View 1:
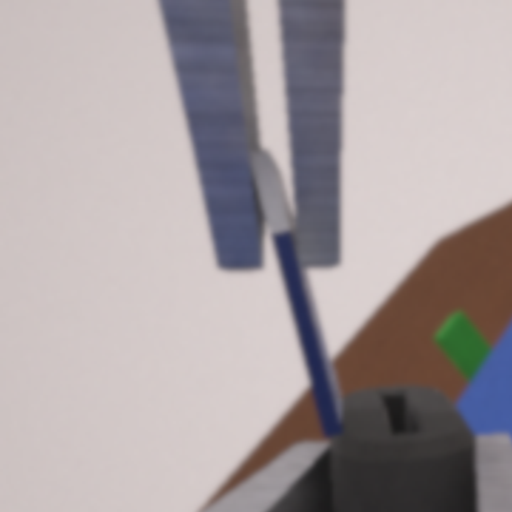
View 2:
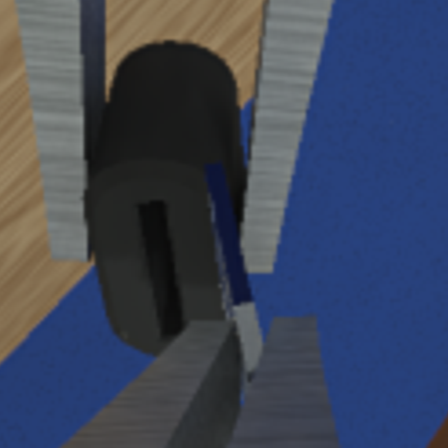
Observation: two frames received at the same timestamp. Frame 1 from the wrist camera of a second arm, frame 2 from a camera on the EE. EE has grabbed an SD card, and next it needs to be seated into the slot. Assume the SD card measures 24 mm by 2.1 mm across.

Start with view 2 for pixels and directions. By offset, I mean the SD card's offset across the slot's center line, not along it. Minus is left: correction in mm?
-7 mm
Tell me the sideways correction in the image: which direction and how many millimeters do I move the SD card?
Left, 7 mm
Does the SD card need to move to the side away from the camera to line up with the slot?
Yes
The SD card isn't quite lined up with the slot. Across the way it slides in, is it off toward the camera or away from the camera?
toward
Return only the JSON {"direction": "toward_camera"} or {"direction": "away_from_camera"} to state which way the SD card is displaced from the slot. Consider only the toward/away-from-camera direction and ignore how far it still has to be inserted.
{"direction": "toward_camera"}
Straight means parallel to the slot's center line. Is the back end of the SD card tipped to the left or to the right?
right
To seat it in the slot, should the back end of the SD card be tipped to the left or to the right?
left
